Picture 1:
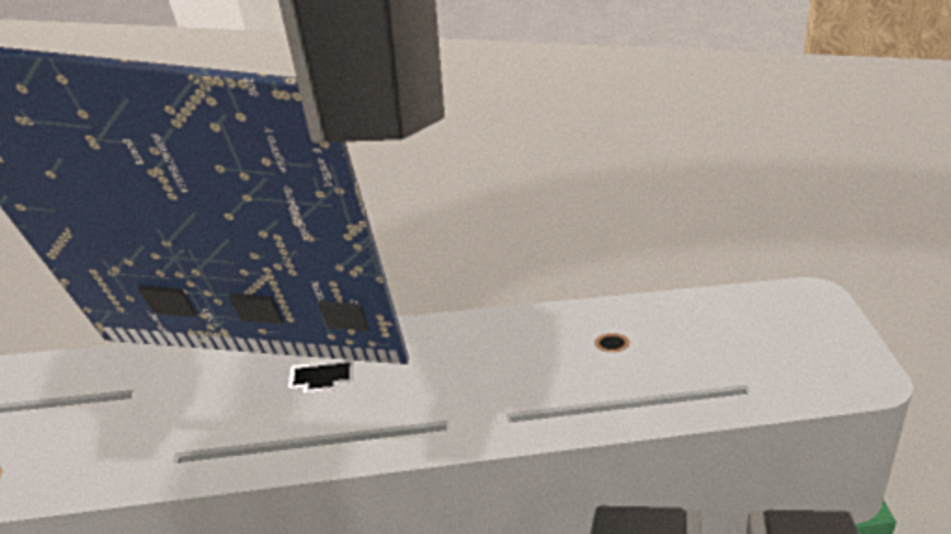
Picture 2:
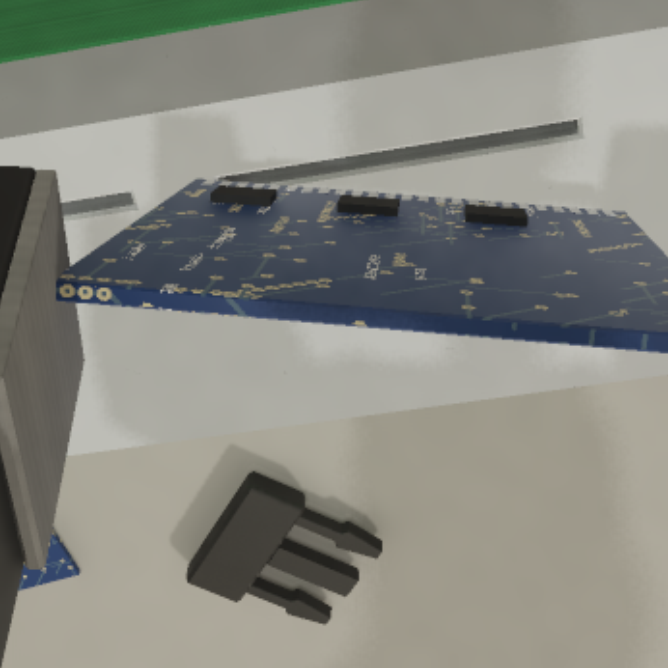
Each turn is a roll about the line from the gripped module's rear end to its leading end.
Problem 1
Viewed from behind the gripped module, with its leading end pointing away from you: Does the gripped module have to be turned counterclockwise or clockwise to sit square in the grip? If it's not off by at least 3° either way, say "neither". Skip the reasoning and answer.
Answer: neither
